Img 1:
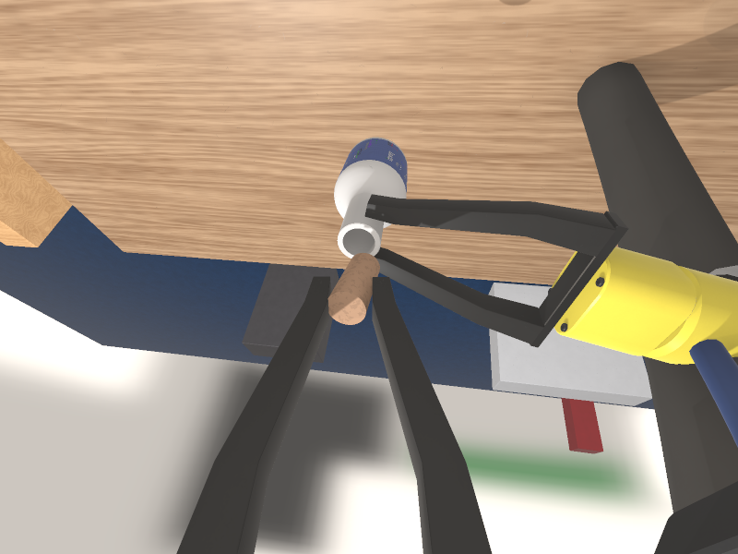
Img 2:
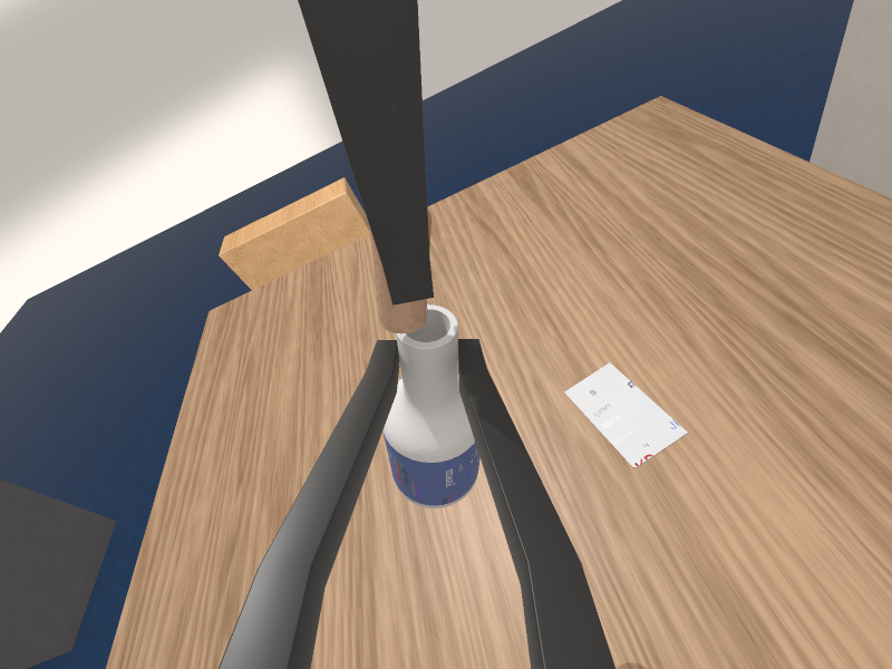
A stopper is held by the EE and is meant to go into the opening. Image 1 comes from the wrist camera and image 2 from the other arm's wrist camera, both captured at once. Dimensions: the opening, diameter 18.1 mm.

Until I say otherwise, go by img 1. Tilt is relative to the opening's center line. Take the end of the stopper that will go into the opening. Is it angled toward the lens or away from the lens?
Away from the lens
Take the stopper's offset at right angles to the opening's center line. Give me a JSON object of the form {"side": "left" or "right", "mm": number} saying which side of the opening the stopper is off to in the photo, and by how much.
{"side": "right", "mm": 6}
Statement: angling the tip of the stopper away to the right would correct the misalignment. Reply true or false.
false
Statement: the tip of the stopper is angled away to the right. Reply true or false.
true
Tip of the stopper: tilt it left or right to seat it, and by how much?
Left by 7.2°
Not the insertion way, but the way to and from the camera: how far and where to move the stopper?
8 mm closer to the camera
